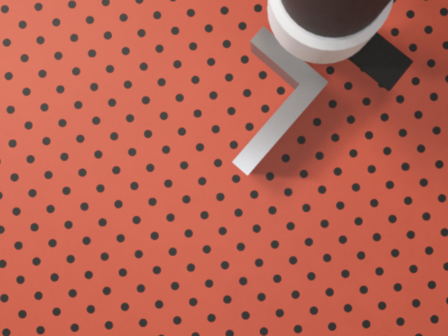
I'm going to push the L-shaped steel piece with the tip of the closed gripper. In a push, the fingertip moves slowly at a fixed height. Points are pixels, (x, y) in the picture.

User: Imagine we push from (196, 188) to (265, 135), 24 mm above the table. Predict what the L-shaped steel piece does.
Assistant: It slides, and turns counterclockwise by about 10° (seen from above).
